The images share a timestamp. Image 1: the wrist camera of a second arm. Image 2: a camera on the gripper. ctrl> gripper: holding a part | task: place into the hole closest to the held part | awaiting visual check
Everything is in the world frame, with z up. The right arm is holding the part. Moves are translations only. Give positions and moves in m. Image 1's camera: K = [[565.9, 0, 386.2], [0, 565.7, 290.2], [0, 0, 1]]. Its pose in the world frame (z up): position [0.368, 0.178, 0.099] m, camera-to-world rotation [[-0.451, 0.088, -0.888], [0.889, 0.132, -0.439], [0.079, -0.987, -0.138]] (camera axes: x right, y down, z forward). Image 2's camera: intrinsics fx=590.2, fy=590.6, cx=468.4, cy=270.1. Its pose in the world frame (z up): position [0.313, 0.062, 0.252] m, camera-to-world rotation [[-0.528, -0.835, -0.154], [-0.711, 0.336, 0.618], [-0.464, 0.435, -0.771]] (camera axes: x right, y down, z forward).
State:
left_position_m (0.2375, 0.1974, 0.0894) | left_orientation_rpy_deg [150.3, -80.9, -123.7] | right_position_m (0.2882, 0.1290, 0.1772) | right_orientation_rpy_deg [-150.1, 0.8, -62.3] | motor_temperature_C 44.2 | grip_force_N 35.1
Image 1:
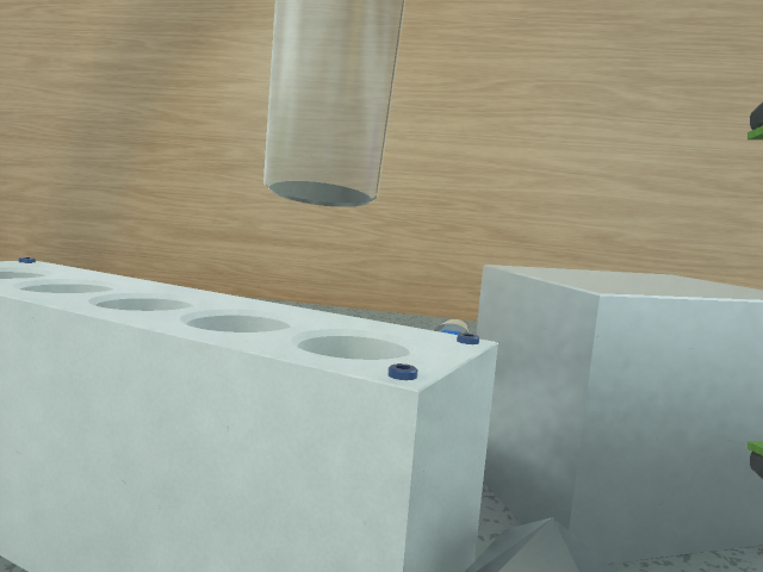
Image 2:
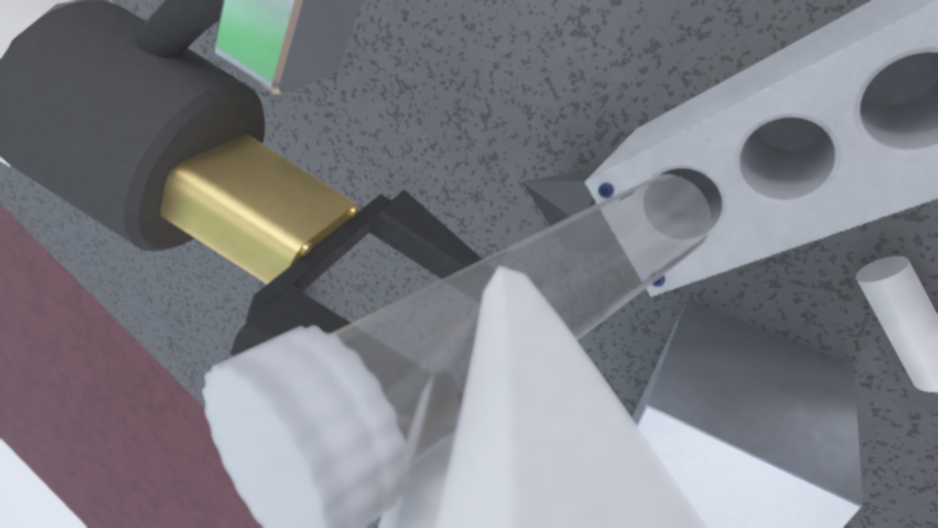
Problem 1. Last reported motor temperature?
44.2 C
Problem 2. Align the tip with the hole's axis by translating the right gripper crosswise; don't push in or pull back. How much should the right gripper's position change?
(-0.0066, 0.0063, 0.0000)
